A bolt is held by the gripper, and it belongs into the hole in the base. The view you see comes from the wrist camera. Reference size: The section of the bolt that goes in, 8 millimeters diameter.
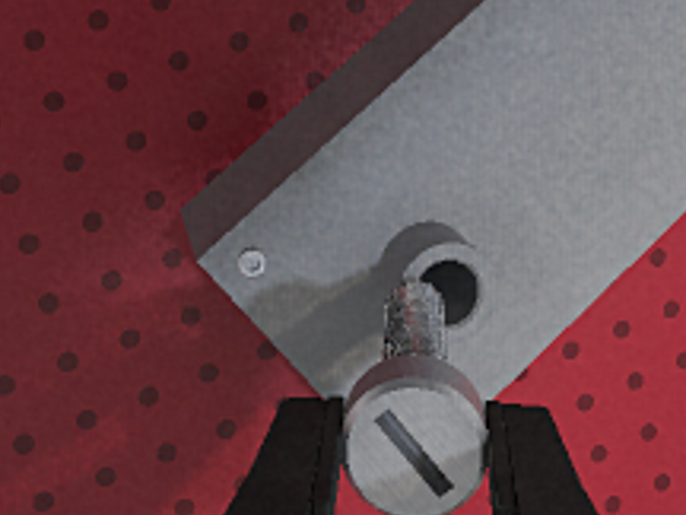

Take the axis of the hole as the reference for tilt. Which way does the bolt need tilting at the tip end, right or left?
Left
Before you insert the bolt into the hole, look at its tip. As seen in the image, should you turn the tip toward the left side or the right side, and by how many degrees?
The left side, 17.1 degrees
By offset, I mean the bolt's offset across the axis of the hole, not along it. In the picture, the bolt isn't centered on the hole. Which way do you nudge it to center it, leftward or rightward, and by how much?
Rightward, 5.7 mm
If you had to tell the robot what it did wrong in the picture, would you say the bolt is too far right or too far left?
I'd say it's too far left.
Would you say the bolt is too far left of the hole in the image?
Yes
